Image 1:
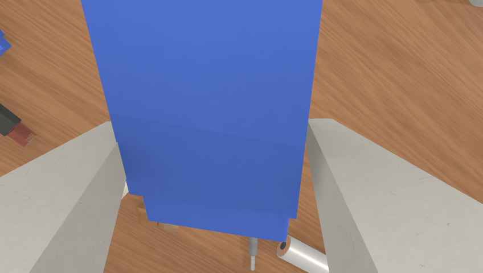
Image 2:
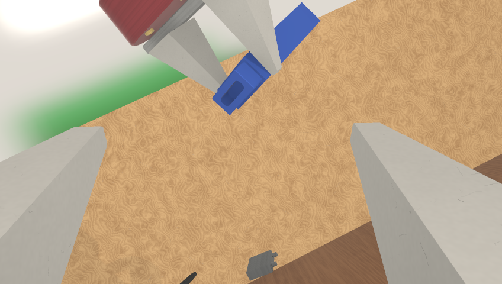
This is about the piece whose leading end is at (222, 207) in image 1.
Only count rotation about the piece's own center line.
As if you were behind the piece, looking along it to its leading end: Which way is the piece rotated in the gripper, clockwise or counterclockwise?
clockwise
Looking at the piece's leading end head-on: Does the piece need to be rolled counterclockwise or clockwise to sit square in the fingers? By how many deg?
clockwise, 12°
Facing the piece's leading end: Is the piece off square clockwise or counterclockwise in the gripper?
counterclockwise
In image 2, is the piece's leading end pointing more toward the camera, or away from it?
toward
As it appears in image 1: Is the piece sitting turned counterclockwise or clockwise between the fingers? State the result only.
clockwise
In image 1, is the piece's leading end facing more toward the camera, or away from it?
away
